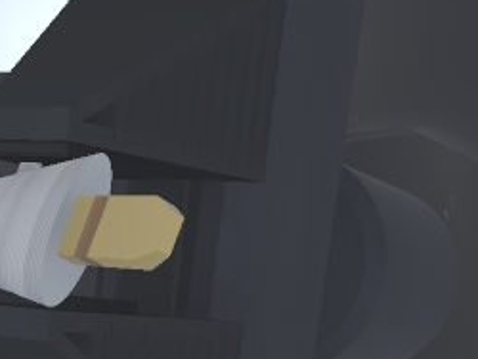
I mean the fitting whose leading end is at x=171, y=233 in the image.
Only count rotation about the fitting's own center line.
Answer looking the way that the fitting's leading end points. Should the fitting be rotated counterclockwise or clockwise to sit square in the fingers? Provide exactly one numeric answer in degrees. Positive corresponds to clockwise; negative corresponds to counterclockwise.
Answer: 18
